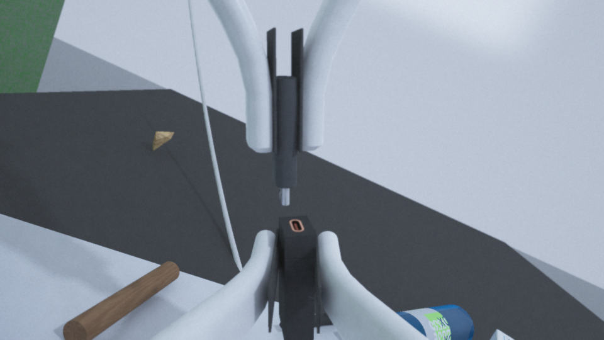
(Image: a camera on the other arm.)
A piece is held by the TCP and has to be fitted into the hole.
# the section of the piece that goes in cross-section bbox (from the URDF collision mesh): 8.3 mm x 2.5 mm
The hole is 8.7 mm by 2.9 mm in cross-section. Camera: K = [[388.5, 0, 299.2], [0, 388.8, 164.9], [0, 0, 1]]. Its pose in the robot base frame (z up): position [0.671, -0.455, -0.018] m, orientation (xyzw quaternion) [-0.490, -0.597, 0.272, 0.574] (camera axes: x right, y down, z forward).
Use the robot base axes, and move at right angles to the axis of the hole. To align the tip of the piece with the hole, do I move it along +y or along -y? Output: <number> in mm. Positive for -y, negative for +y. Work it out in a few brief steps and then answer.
Move right ≈ 4.4 mm, along [0.12, 0.90, 0.41]
Move farther from the camera ≈ 0.4 mm, along [-0.99, 0.11, 0.05]
y: 4.4 × 0.9 + 0.4 × 0.11 = 4.0 mm
Answer: -4.0
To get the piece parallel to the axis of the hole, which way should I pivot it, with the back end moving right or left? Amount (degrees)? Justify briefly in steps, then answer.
Tip at (284, 201)
30 mm back along its center line: (284, 114)
If it were straight, that would be at (284, 114)
The difference has a component of 0.6 px right
At about 3.12 px/mm, that's 0.6 / 3.12 = 0.2 mm
Its back end leans asin(0.2 / 30) = 0° that way
Answer: 0°
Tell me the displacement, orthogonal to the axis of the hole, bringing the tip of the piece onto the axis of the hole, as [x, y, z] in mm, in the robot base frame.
[0.1, 4.0, 1.8]
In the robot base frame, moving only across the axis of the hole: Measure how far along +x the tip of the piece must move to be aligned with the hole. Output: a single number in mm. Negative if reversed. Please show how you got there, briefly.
Move right ≈ 4.4 mm, along [0.12, 0.90, 0.41]
Move farther from the camera ≈ 0.4 mm, along [-0.99, 0.11, 0.05]
x: 4.4 × 0.12 + 0.4 × -0.99 = 0.1 mm
Answer: 0.1
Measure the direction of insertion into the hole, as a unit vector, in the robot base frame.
[0.00, 0.41, -0.91]
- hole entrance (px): (296, 225)
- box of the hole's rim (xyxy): [291, 220, 302, 230]
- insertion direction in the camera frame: [-0.01, 0.96, 0.27]
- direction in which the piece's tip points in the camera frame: [-0.02, 0.95, 0.32]
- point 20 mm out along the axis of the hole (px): (297, 170)
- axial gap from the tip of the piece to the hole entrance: 9.3 mm
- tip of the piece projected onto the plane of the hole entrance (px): (284, 225)
